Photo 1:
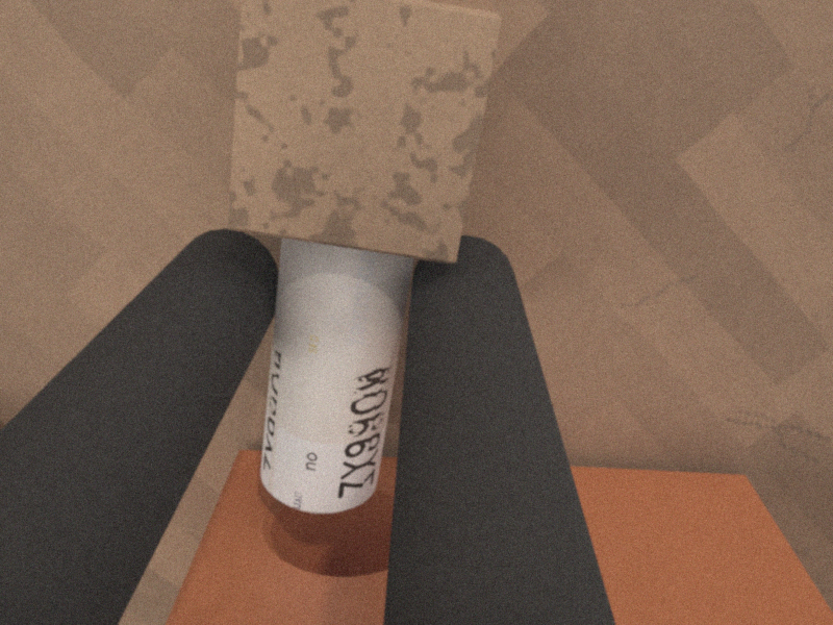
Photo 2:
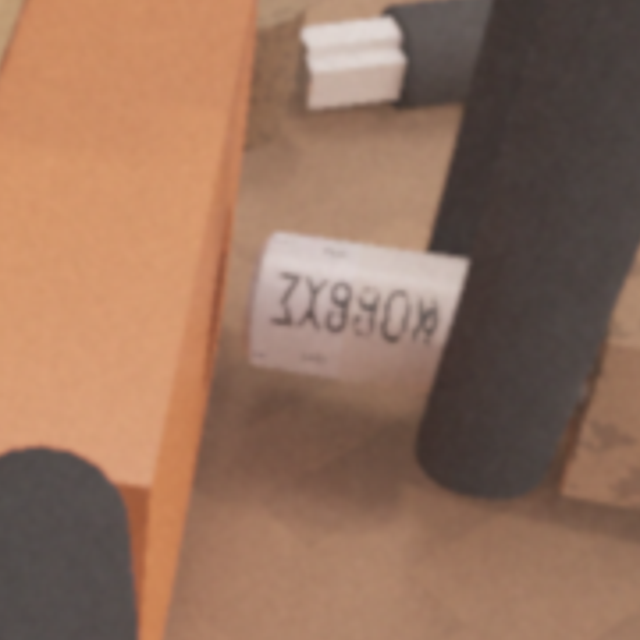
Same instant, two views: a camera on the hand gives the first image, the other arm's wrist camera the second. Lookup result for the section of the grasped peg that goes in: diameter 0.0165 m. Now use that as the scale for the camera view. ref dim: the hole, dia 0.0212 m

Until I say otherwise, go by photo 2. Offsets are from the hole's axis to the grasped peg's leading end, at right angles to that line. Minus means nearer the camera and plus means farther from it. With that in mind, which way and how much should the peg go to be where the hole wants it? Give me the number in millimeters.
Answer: -5 mm
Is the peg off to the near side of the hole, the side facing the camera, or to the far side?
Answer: far
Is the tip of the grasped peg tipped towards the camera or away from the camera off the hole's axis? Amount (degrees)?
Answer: 7° away
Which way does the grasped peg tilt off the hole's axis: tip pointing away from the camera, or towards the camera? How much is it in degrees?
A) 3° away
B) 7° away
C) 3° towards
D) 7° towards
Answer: B
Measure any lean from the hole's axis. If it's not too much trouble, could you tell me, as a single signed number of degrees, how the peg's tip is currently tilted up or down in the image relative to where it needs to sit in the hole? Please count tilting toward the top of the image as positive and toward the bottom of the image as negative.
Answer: +2°
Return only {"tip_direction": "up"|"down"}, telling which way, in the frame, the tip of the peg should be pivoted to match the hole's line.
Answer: {"tip_direction": "down"}
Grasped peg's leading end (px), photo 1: [318, 481]
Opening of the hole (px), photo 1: [346, 521]
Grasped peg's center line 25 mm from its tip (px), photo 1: [338, 326]
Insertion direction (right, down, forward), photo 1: [-0.04, 0.93, 0.37]
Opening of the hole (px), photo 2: [217, 298]
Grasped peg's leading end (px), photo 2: [255, 297]
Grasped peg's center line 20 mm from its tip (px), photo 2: [415, 322]
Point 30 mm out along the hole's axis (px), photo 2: [465, 329]
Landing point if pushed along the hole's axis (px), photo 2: [219, 293]
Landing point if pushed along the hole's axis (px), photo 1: [318, 507]
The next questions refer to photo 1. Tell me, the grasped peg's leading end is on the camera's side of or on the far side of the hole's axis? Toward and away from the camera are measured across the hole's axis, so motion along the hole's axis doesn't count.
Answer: Far side
